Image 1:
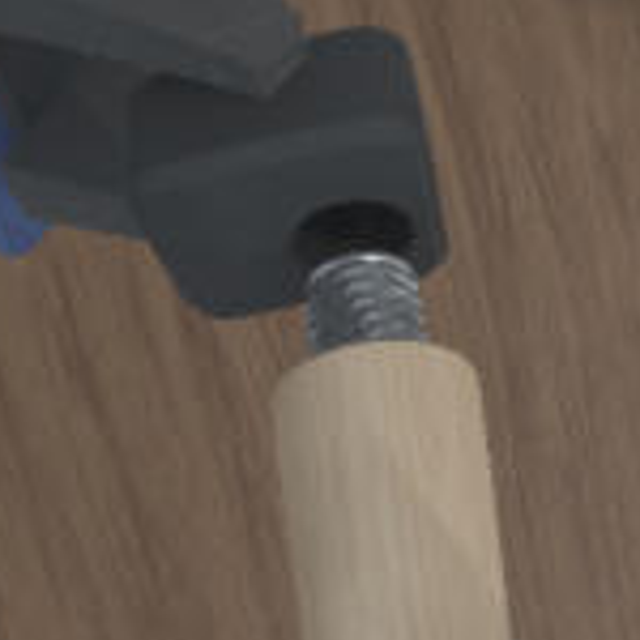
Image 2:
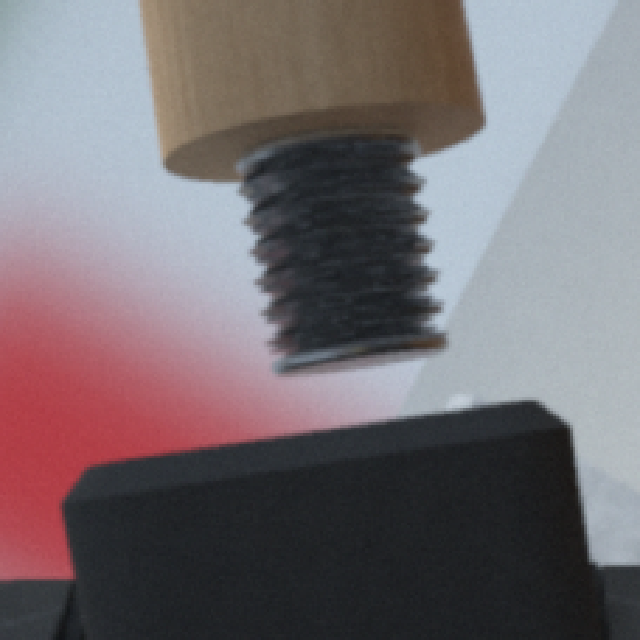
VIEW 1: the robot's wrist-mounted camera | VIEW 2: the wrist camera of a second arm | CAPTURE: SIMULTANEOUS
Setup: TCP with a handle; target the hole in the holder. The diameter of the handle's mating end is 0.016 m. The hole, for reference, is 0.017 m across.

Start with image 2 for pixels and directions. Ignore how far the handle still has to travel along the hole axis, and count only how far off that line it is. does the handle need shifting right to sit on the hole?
no

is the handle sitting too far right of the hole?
yes

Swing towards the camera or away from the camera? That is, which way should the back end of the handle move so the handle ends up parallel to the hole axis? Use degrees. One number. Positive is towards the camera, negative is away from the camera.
0

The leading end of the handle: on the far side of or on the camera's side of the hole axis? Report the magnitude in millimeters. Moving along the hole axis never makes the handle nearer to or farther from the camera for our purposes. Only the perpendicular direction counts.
0.1 mm to the far side
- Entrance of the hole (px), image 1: (352, 242)
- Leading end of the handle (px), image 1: (359, 283)
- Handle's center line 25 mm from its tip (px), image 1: (381, 443)
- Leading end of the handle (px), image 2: (361, 363)
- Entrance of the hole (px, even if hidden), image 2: (347, 433)
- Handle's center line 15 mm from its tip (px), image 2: (332, 183)
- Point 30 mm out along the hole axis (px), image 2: (286, 72)
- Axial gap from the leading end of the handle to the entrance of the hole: 5.7 mm
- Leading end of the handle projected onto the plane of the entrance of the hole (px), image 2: (372, 429)
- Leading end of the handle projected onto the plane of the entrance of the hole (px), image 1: (355, 251)

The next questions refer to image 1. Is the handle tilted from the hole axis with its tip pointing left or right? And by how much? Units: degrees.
0 degrees
